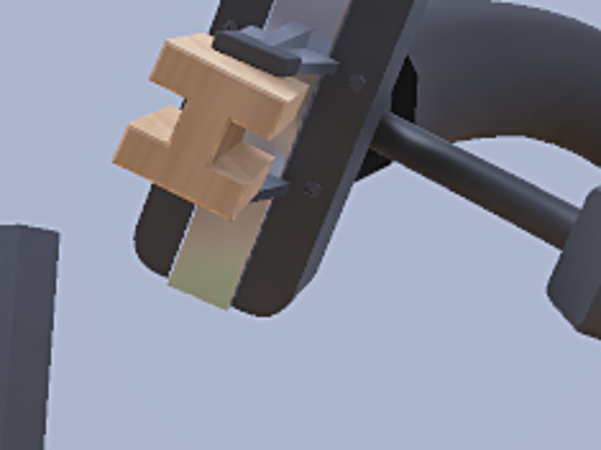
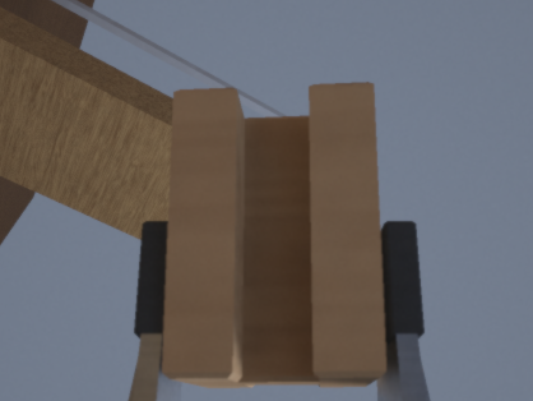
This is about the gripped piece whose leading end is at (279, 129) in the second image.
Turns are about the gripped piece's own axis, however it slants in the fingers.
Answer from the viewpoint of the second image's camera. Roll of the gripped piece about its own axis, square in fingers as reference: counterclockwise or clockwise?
Counterclockwise
